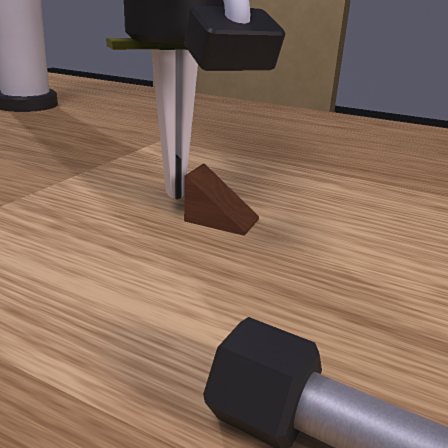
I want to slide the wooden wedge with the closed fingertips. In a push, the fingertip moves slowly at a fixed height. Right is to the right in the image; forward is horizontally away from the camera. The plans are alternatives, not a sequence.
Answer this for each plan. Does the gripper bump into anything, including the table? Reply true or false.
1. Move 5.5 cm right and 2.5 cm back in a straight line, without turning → true
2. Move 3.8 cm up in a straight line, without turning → false
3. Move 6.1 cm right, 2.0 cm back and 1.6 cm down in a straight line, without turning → true
